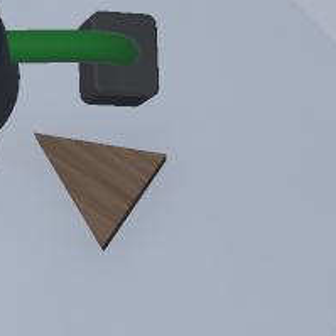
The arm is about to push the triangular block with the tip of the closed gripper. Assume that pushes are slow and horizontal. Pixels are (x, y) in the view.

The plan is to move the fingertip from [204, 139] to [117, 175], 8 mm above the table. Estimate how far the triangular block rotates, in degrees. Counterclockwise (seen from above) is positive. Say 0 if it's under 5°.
0
